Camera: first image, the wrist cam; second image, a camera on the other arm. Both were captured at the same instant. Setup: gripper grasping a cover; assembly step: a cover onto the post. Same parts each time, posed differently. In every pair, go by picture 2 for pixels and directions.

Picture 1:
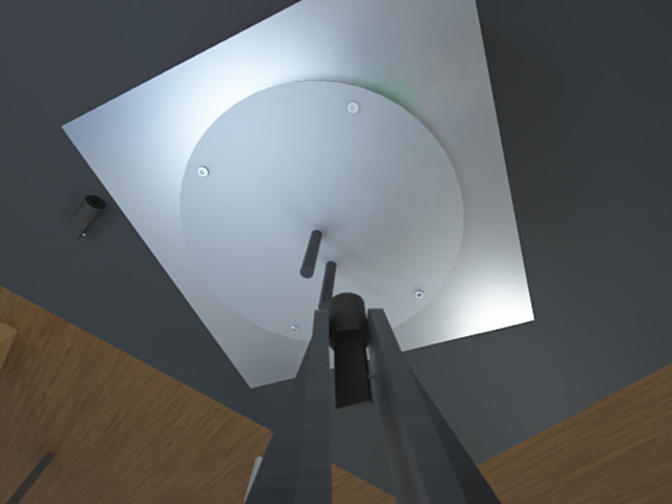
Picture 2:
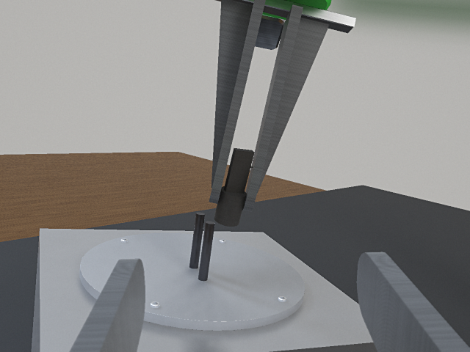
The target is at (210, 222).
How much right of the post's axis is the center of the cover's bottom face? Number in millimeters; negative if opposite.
+9.0
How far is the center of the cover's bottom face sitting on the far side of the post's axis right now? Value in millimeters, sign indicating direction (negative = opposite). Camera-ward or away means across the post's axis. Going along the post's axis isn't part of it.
+2.8
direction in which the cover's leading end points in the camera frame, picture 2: [-0.23, 0.92, 0.32]

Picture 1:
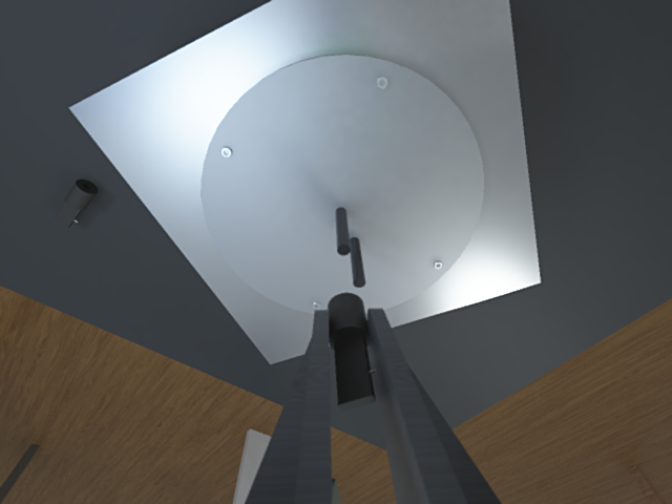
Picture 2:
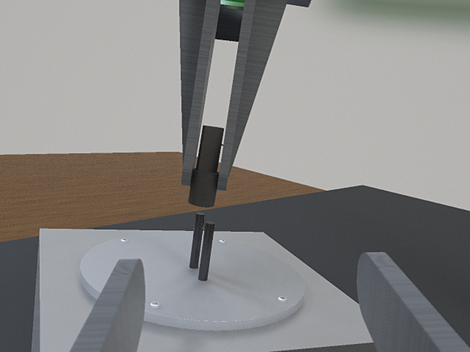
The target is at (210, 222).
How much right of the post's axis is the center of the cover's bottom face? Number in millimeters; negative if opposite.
-6.4
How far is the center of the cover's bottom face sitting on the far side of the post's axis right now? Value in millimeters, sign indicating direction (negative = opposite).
-3.0
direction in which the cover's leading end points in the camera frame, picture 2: [-0.17, 0.97, 0.18]

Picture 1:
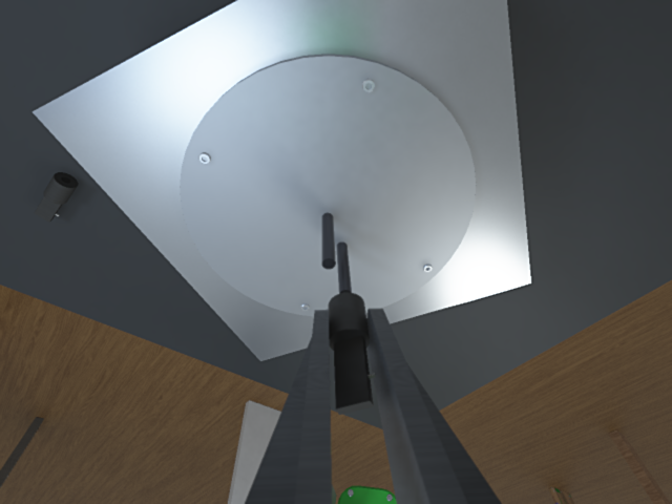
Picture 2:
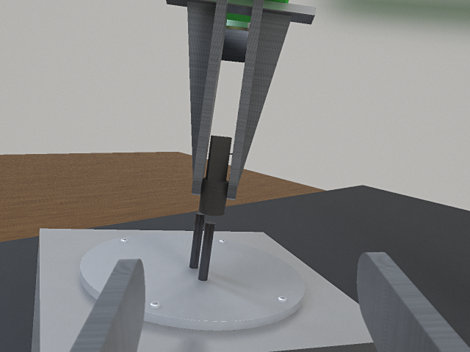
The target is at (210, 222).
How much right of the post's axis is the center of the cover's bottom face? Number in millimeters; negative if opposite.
0.0
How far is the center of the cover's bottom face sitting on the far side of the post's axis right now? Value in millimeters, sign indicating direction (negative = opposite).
0.0
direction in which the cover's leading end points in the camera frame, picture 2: [-0.14, 0.98, 0.17]

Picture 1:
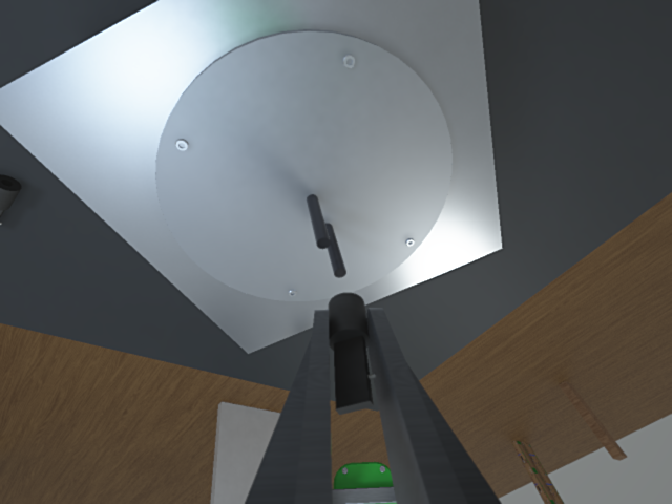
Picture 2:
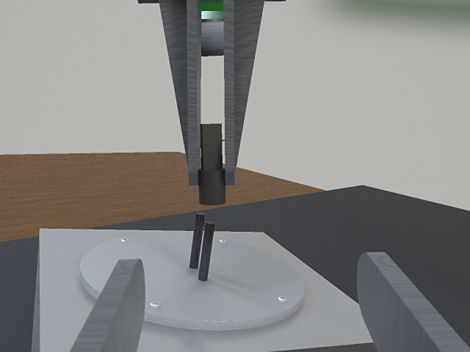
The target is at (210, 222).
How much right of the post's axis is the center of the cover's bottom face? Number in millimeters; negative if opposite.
-0.1
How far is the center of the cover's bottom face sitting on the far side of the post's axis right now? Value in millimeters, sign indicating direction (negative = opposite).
-5.7
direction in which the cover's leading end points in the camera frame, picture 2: [0.01, 0.99, 0.14]
